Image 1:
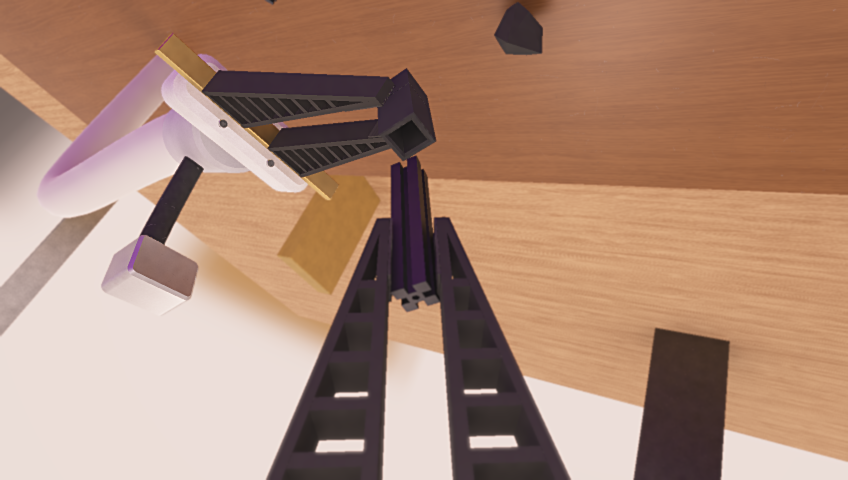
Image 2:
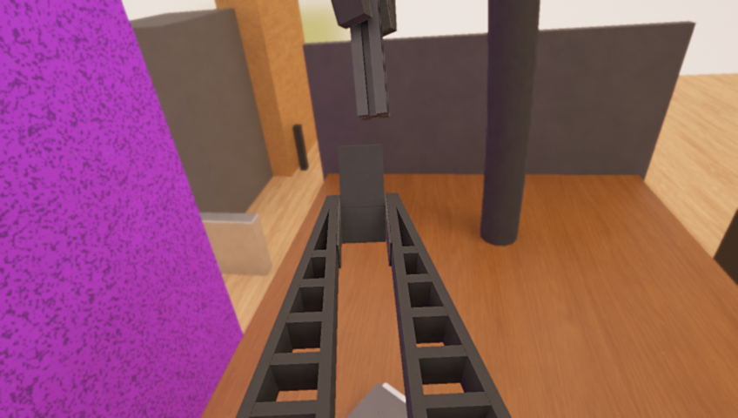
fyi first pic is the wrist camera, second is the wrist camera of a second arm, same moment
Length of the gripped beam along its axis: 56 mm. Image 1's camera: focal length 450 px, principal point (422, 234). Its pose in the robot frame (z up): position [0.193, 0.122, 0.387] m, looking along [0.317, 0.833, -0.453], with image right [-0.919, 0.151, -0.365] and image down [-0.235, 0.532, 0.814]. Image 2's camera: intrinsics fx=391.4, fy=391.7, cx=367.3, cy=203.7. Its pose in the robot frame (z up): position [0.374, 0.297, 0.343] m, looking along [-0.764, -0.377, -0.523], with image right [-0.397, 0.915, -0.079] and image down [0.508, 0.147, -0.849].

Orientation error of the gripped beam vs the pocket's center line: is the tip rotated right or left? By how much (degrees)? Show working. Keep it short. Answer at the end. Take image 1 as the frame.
Tip at (409, 170)
50 mm back along its center line: (414, 278)
If it were straight, that would be at (422, 282)
The difference has a component of 7.5 px left
At about 3.6 px/mm, that's 7.5 / 3.6 = 2.1 mm
Its back end leans asin(2.1 / 50) = 2° that way, so its tip points right
=> right, 2 deg
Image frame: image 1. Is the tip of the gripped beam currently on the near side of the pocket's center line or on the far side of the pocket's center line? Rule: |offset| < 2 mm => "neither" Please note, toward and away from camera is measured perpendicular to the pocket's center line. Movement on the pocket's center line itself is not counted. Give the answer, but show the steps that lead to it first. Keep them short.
Image 1: tip at (409, 170), pocket at (408, 138)
Image 2: tip at (374, 116), pocket at (360, 147)
Let g be the gap along the axis, d the offset away from image 1's camera, and s the offset to the right in image 1
s ≈ -1.0 mm
In image 1 it looks 11.2 mm out along the axis: 0.56 g + 0.83 d = 11.2
In image 2 it looks 10.5 mm out along the axis: 0.99 g + 0.06 d - 0.11 s = 10.5
Solving: g = 10.1 mm, d = 6.7 mm
=> far side
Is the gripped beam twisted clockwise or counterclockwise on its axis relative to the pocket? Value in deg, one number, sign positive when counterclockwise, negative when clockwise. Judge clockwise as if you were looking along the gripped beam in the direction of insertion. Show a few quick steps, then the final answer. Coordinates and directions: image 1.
Across its tip, its midline runs from (396, 175) to (422, 165)
Matched to the pocket, that would run from (397, 177) to (420, 164)
So it's rolled about 10° clockwise
=> -10
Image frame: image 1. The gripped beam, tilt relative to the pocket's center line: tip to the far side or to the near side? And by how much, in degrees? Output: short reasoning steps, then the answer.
If it were straight, the gripped beam would be seen about 38° from end-on
It's seen about 36° from end-on
Its back end leans 38 - 36 = 2° to the near side, so its tip points to the far side
=> far side, 2 deg
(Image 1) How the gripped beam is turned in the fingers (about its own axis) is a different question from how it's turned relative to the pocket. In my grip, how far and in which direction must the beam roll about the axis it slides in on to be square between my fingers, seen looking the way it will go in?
24° clockwise
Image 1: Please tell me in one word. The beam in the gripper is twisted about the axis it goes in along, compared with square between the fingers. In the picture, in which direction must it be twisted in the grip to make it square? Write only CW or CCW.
CW
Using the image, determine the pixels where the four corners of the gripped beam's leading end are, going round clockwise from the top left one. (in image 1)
(390, 165), (416, 155), (427, 176), (402, 185)
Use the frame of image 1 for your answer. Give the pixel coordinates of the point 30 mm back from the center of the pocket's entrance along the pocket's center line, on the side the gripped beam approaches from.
(415, 193)
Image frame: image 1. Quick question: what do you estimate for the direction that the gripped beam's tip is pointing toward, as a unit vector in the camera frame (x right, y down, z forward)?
[-0.05, -0.70, 0.71]
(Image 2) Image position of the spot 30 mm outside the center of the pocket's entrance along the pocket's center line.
(356, 63)
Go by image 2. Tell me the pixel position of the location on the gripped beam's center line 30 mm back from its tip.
(366, 29)
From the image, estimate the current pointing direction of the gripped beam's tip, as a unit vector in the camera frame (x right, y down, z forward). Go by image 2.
[0.09, 1.00, 0.04]
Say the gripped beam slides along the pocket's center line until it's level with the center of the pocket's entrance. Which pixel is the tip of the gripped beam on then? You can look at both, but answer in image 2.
(375, 145)
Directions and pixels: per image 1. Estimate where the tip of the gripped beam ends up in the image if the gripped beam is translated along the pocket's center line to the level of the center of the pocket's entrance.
(407, 153)
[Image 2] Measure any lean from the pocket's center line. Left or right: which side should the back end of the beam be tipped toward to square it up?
Right
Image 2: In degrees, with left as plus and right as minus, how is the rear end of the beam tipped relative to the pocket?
+3°
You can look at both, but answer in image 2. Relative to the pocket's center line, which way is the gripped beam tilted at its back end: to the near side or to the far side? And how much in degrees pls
near side, 1 deg
